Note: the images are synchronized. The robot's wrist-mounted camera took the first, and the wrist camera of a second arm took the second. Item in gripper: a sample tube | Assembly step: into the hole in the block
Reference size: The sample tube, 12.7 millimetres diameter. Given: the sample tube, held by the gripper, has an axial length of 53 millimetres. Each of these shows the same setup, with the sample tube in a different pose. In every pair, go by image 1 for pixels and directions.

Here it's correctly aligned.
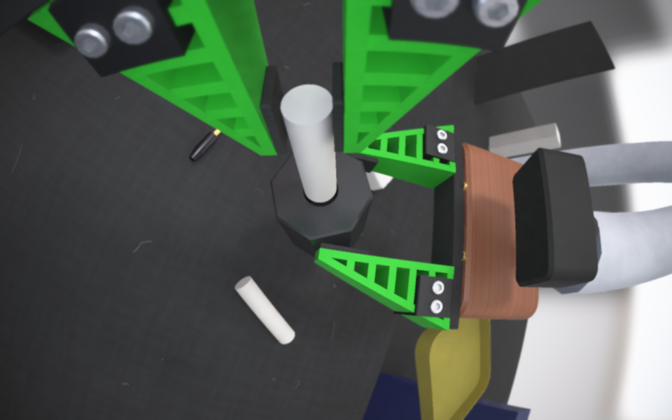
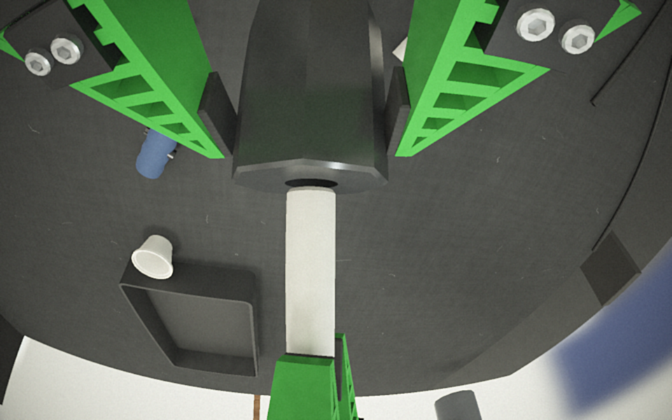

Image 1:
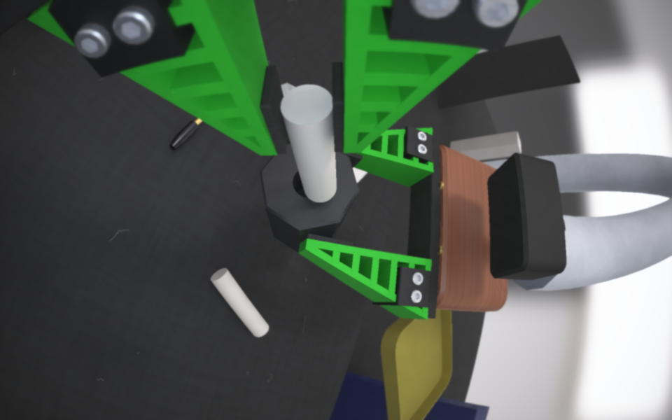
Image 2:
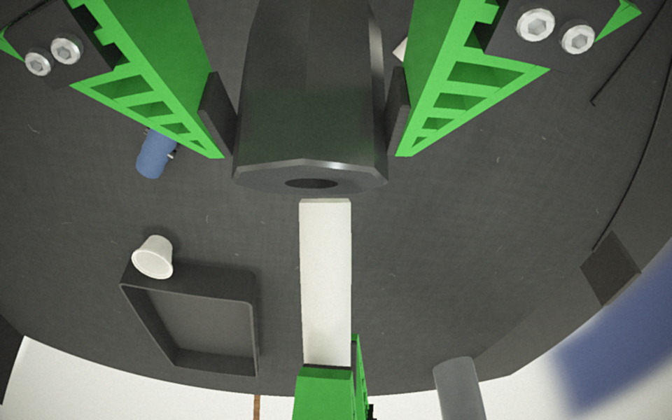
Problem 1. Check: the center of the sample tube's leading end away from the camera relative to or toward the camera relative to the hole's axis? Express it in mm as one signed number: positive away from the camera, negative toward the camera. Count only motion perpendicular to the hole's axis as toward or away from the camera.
-4
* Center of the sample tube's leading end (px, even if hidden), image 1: (320, 188)
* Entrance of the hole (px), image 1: (309, 182)
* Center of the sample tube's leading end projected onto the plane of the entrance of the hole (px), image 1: (319, 192)
